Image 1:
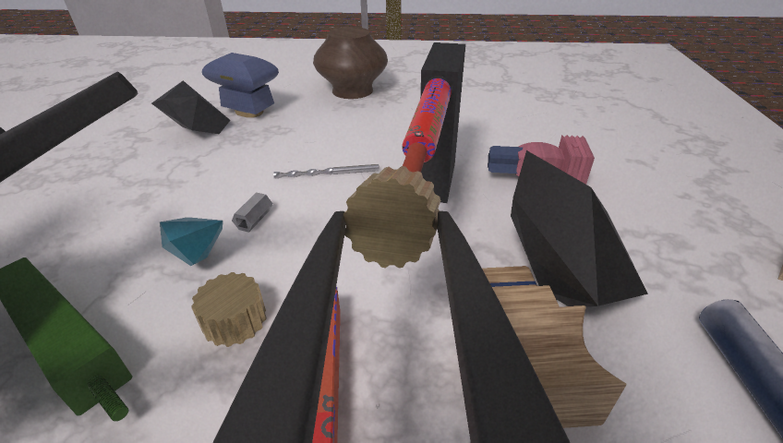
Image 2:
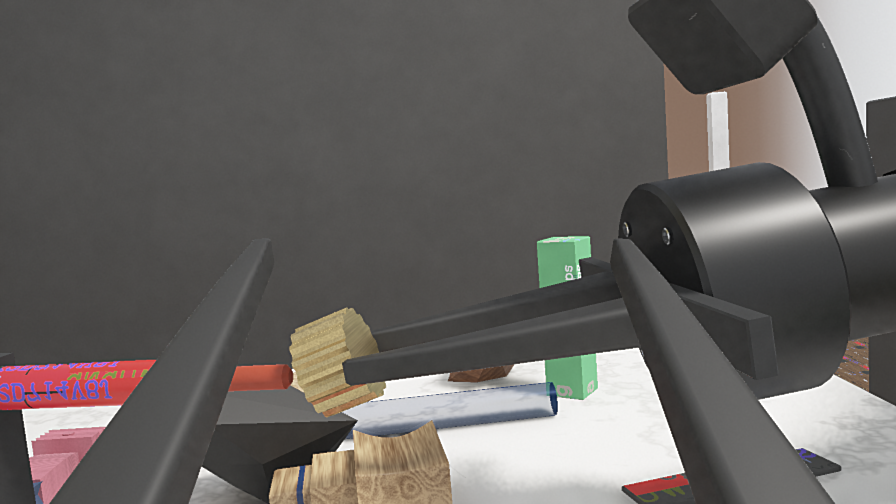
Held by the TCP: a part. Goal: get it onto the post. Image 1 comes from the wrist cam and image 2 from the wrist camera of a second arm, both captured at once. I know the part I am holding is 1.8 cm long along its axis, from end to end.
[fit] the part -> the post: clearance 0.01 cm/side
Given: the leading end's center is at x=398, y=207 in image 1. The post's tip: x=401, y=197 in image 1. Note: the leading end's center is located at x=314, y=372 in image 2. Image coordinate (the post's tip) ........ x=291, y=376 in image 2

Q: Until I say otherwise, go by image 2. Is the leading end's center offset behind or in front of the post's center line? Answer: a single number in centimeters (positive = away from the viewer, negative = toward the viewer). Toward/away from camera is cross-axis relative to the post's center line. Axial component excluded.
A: 0.01

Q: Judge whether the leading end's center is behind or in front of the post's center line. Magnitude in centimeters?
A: 0.01 cm behind

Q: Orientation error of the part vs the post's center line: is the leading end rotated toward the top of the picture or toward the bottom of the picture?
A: down

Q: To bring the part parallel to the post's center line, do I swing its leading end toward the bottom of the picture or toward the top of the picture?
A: up

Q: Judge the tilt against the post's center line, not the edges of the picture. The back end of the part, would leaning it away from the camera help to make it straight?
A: Yes

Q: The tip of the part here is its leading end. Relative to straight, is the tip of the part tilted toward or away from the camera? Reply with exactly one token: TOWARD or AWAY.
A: AWAY
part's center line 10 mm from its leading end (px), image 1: x=393, y=217
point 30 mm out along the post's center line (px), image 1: x=382, y=253
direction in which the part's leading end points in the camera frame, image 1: [0.20, -0.32, 0.93]
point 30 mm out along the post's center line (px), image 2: x=385, y=372
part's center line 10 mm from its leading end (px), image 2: x=343, y=360
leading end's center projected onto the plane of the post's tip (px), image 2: x=291, y=372
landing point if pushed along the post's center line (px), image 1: x=403, y=195
